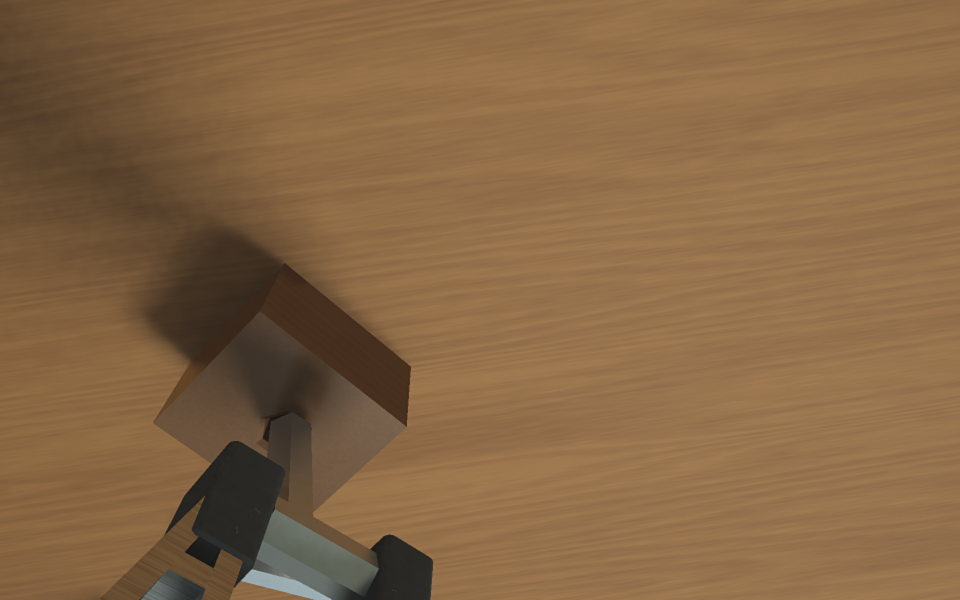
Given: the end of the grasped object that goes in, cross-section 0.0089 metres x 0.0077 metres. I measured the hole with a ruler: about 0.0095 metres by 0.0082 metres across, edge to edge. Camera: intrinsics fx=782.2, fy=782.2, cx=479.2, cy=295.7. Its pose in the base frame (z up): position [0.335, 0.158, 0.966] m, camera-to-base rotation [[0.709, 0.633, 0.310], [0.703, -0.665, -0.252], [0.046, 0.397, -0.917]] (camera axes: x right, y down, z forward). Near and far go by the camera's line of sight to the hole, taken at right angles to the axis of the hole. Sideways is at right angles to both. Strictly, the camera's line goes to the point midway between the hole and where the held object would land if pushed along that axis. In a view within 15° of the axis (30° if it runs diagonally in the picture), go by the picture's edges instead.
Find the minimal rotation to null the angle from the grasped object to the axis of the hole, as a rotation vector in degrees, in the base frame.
[14, 0, 0]
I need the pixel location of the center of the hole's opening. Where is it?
(283, 435)
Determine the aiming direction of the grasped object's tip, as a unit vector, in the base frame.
[0.00, -0.24, -0.97]
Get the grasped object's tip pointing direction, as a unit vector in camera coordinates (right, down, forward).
[-0.21, -0.22, 0.95]
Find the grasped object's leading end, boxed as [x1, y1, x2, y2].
[271, 415, 307, 449]
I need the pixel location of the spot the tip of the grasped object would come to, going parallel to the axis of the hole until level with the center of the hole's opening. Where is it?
(291, 426)
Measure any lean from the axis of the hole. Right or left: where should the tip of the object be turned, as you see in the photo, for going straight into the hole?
right
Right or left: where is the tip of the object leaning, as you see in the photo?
left
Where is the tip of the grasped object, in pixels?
(289, 432)
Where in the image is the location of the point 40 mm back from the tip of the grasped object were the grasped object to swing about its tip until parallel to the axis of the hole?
(242, 580)
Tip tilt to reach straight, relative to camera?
13° toward the camera.
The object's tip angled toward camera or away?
away
